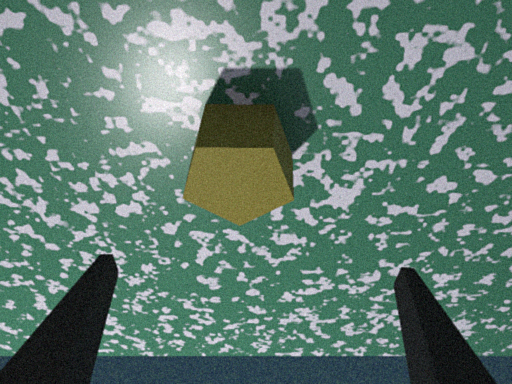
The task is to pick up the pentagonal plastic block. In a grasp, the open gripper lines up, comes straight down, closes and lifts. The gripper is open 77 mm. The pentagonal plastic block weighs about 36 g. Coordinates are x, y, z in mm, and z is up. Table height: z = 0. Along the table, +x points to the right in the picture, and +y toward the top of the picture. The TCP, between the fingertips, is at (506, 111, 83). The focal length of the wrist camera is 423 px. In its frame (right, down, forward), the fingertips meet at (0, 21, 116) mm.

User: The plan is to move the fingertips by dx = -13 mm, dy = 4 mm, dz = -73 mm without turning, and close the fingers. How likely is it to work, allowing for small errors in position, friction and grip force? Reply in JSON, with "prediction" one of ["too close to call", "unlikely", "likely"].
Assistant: {"prediction": "too close to call"}
